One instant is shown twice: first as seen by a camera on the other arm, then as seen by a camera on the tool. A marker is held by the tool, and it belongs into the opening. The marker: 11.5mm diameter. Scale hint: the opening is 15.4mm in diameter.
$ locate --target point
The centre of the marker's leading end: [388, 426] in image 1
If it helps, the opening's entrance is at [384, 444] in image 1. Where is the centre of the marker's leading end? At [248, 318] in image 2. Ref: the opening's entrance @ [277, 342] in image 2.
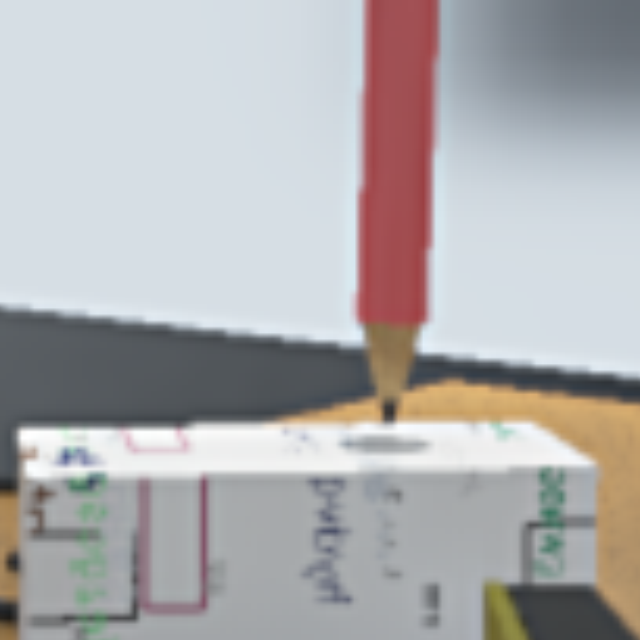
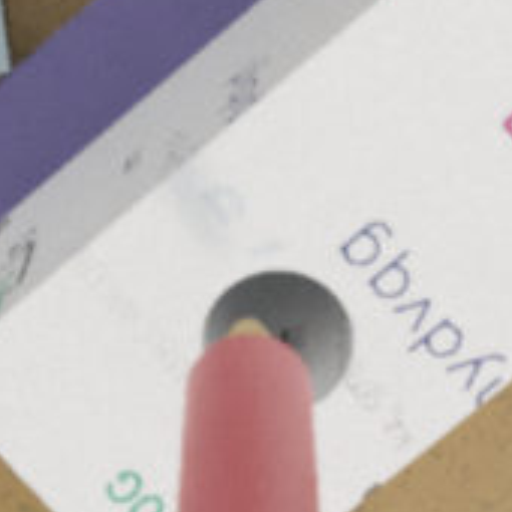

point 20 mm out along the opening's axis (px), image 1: [385, 322]
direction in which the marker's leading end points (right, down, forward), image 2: [-0.03, -0.25, 0.97]
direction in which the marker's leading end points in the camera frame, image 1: [-0.02, 1.00, 0.06]
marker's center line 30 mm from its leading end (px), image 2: [248, 463]
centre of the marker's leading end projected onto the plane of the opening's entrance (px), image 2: [248, 305]
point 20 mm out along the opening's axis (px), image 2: [279, 423]

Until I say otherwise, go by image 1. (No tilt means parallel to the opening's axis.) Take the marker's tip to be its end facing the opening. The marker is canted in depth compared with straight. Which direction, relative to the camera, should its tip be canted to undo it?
Away from the camera

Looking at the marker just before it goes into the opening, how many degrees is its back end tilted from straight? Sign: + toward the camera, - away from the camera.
-3°

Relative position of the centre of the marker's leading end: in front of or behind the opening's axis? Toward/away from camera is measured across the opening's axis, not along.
in front

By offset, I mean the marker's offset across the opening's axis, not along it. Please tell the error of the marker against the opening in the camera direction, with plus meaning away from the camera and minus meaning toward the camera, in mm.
-5 mm
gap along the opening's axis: 0.004 m
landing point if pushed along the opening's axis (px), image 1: [388, 450]

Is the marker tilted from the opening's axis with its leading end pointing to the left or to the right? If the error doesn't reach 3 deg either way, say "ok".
ok
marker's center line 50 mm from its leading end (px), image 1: [398, 112]

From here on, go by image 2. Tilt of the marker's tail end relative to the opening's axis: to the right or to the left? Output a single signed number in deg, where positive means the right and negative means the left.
0
